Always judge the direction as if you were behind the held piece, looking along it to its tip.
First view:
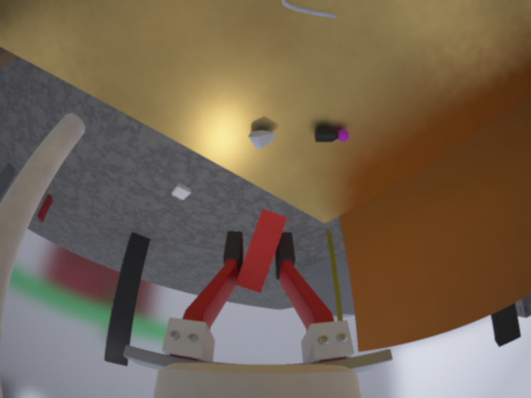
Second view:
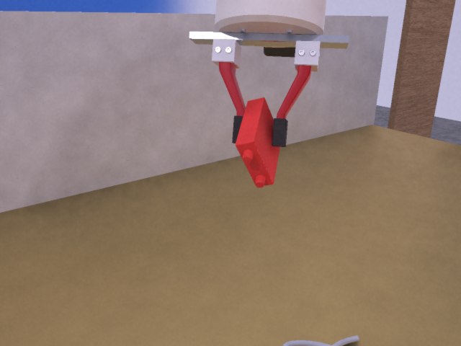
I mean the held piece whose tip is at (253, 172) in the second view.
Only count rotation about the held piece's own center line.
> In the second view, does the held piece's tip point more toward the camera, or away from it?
Toward
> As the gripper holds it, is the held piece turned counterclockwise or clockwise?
Clockwise
